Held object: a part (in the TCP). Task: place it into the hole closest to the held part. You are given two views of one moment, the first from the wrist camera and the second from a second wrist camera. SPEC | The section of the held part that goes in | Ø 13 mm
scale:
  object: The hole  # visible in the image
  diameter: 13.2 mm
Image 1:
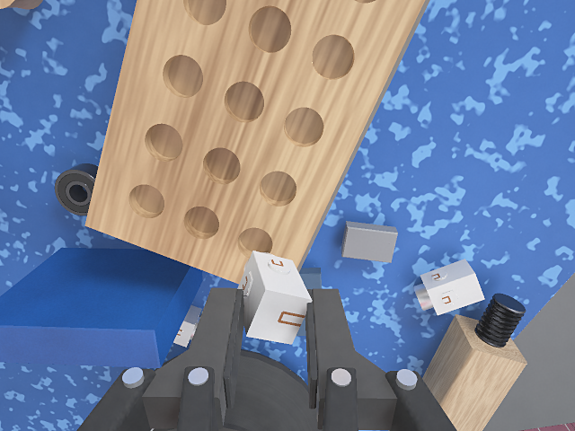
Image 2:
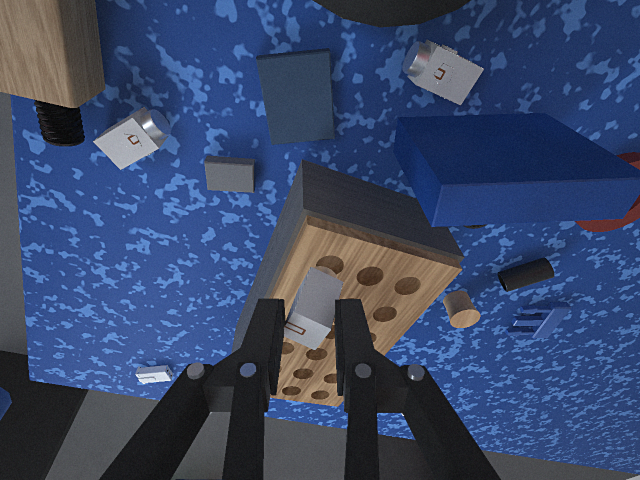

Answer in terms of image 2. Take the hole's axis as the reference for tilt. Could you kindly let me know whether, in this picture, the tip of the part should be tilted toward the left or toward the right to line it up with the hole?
The tip should be tilted toward the left.

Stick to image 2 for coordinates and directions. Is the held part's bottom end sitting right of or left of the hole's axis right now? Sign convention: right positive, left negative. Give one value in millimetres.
-3.5

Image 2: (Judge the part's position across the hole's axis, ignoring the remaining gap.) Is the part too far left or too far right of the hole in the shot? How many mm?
Left, 3.5 mm

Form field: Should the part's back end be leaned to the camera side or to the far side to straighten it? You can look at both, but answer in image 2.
The back end should be leaned 2° to the far side.

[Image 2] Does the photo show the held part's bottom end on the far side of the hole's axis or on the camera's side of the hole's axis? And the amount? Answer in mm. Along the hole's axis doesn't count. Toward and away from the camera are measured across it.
4.4 mm to the camera's side

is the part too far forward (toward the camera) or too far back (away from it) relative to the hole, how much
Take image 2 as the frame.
too far forward, 4.4 mm

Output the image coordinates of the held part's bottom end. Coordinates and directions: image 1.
(262, 267)

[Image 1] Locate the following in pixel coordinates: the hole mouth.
(255, 243)

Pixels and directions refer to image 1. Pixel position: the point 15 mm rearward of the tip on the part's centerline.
(270, 291)

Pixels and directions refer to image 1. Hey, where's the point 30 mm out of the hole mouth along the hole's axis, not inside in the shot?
(241, 286)

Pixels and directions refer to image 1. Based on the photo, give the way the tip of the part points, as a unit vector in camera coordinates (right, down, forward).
[-0.23, -0.38, 0.90]

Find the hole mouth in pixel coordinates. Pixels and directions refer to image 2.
(329, 266)

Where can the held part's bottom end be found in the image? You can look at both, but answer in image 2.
(323, 276)

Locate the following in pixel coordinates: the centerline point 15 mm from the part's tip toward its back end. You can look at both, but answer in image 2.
(314, 302)

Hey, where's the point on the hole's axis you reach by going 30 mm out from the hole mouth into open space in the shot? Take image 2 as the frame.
(335, 318)

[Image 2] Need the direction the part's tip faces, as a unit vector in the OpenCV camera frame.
[0.23, -0.60, 0.76]

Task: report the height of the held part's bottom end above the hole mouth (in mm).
10.8

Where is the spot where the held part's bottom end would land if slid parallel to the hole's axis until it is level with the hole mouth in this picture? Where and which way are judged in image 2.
(321, 259)

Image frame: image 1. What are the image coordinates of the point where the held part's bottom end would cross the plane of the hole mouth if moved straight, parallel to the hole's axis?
(265, 253)
